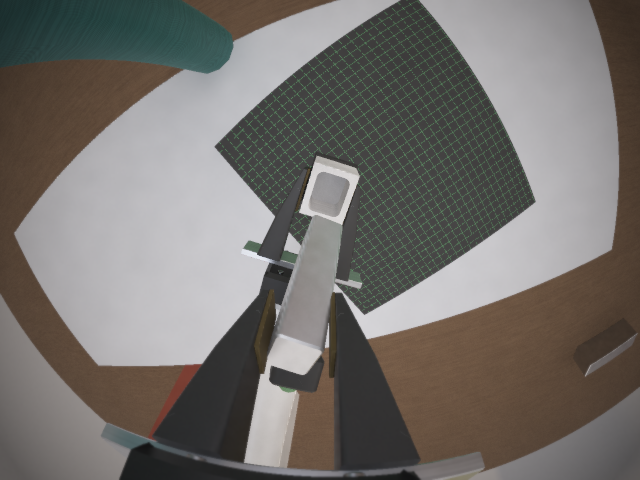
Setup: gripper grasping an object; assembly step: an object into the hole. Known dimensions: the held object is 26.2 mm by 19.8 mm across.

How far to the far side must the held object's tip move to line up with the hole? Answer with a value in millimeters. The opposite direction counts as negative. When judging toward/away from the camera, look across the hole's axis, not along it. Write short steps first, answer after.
Leading end at (321, 234), hole at (328, 194)
Gap along the axis ≈ 30.6 mm
Pushed straight in, it lands at (323, 217)
Its miss has a component of 22.8 px to the far side
Scale that way ≈ 1.3 px/mm
Offset = 22.8 / 1.3 = 17.5 mm
Final answer: -17.5

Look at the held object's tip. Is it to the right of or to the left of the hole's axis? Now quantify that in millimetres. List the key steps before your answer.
Leading end at (321, 234), hole at (328, 194)
Gap along the axis ≈ 30.6 mm
Pushed straight in, it lands at (323, 217)
Its miss has a component of 4.1 px left
Scale that way ≈ 1.38 px/mm
Offset = 4.1 / 1.38 = 3.0 mm
Final answer: Left, 3.0 mm

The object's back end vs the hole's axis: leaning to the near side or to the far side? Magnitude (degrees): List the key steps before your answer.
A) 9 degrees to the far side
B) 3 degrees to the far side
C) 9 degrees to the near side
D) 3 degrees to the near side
Leading end at (321, 234)
50 mm back along its center line: (308, 290)
If it were straight, that would be at (318, 279)
The difference has a component of 13.2 px to the far side
At about 1.67 px/mm, that's 13.2 / 1.67 = 7.9 mm
Its back end leans asin(7.9 / 50) = 9° that way, so its leading end points to the near side
Final answer: A

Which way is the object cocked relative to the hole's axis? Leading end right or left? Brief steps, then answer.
Leading end at (321, 234)
50 mm back along its center line: (308, 290)
If it were straight, that would be at (318, 279)
The difference has a component of 9.7 px left
At about 2.05 px/mm, that's 9.7 / 2.05 = 4.7 mm
Its back end leans asin(4.7 / 50) = 5° that way, so its leading end points right
Final answer: Right

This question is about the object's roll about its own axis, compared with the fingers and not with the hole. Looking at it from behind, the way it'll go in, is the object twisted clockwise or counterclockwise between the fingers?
clockwise

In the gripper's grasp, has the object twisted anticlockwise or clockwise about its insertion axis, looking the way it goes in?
Clockwise

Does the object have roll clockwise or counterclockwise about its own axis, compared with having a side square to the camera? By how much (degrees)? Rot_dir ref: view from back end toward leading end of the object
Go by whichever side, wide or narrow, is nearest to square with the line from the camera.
Clockwise, 9 degrees

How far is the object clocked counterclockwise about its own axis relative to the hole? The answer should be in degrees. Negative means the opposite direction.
-4

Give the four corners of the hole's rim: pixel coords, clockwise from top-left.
(318, 170), (351, 180), (338, 218), (306, 209)

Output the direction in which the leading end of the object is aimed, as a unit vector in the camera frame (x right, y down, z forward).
[0.14, -0.57, 0.81]

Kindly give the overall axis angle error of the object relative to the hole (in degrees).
11 degrees
